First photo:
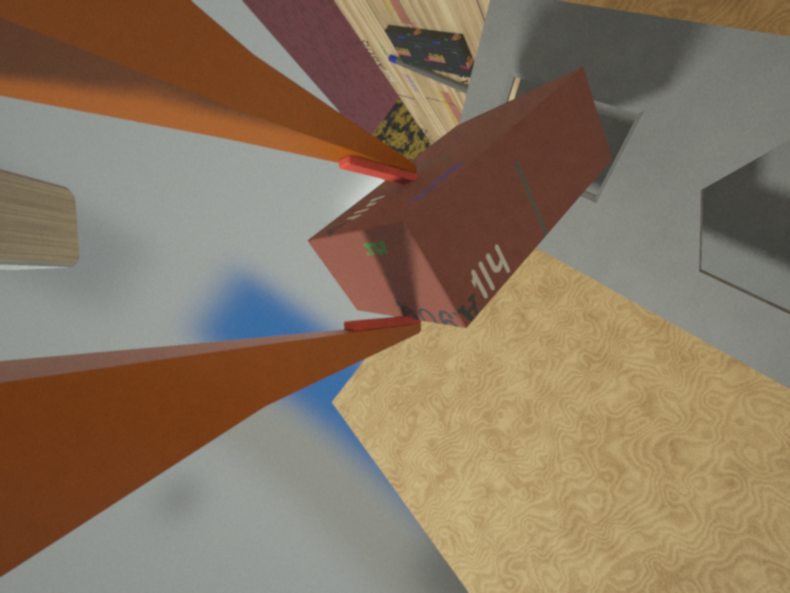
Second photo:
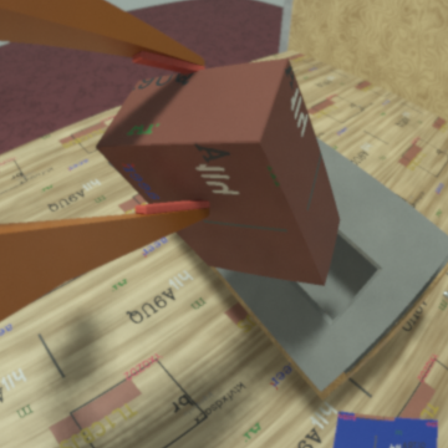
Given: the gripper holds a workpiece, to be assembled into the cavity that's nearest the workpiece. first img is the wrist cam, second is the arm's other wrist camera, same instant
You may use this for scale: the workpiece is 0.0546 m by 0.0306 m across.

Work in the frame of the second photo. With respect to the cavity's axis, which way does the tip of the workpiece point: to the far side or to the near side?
far side
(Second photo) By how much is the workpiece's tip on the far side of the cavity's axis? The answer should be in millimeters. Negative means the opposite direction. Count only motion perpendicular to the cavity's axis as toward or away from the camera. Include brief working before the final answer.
The second photo: tip at (273, 244), cavity at (315, 257)
The first photo: tip at (525, 140), cavity at (551, 135)
Let g be the gap along the axis, d the offset away from the second photo's camera, and s the offset downward in the second photo
s ≈ -0.9 mm
In the second photo it looks 19.5 mm out along the axis: 0.36 g + 0.93 d + 0.01 s = 19.5
In the first photo it looks 9.1 mm out along the axis: 0.45 g - 0.89 d + 0.05 s = 9.1
Solving: g = 35.0 mm, d = 7.4 mm
So: 7.4
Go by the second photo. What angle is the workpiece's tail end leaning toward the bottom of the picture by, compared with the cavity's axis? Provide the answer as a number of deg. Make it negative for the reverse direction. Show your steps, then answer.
Tip at (273, 244)
50 mm back along its center line: (231, 176)
If it were straight, that would be at (204, 225)
The difference has a component of 55.5 px toward the top of the picture
At about 2.99 px/mm, that's 55.5 / 2.99 = 18.6 mm
Its tail end leans asin(18.6 / 50) = 22° that way, so its tip points toward the bottom of the picture
So: -22
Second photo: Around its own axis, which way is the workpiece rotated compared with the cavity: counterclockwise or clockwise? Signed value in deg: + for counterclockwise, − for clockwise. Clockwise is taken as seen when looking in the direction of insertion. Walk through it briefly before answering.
Across its tip, its midline runs from (220, 237) to (333, 252)
Matched to the cavity, that would run from (239, 211) to (312, 285)
So it's rolled about 35° counterclockwise
So: 35
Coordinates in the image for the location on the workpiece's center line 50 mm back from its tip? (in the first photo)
(445, 212)
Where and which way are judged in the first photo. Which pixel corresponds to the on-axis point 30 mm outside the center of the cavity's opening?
(515, 139)
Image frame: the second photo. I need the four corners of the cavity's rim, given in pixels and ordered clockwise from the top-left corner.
(298, 199), (377, 269), (331, 320), (260, 247)
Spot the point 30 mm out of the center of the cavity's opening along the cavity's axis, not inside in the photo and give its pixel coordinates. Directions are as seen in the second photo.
(292, 252)
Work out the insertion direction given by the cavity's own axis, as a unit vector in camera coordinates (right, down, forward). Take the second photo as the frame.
[0.64, 0.26, 0.72]
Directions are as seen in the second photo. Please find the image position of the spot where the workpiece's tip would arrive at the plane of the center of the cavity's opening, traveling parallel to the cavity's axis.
(303, 252)
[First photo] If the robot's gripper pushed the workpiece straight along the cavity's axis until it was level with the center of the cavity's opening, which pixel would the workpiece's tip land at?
(568, 134)
